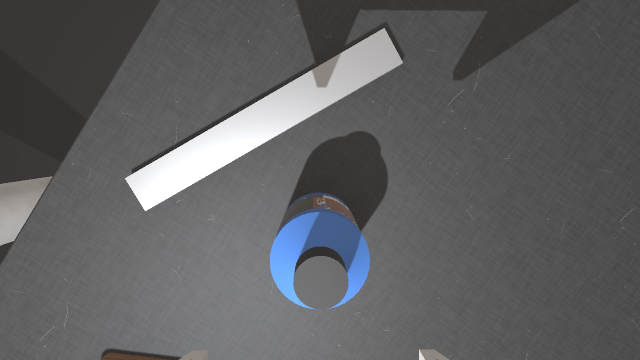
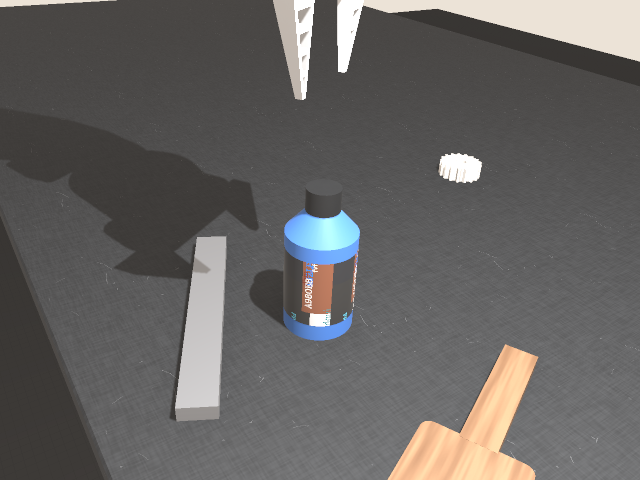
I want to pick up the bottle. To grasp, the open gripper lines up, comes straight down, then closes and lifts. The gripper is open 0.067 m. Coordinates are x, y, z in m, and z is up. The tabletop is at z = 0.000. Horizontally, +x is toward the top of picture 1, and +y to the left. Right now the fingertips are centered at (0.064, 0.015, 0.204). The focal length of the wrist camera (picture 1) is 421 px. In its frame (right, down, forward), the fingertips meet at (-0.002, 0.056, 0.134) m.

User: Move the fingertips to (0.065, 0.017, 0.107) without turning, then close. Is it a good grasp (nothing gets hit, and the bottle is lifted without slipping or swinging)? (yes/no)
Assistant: yes

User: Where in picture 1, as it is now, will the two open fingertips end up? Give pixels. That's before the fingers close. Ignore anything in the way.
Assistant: (248, 263) and (371, 263)

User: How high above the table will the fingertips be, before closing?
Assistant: 0.107 m
